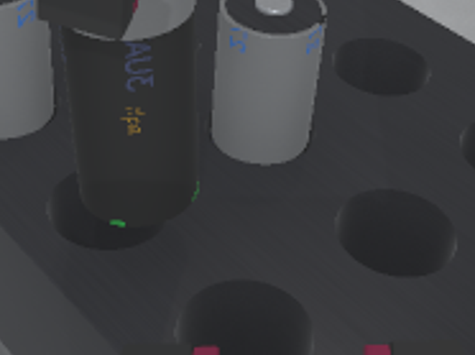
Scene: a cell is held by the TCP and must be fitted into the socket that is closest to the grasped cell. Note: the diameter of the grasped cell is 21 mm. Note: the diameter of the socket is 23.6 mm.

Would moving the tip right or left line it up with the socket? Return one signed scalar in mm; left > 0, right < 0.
5.3

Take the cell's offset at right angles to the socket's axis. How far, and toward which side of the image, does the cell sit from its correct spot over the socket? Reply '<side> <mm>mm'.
right 5.3mm

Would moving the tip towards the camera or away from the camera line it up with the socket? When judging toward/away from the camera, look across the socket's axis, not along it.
away

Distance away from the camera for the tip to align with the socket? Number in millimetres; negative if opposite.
7.5

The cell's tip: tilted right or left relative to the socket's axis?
right

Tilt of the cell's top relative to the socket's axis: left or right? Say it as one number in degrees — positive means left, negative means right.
3
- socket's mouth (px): [110, 204]
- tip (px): [139, 186]
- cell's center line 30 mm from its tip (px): [129, 46]
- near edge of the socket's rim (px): [110, 250]
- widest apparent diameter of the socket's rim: 125 px
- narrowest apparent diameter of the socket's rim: 86 px
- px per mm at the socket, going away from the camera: 3.7
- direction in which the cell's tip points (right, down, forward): [-0.03, 0.79, 0.62]
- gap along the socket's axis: 11.6 mm
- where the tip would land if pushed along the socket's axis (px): [139, 232]
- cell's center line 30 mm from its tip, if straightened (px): [140, 48]
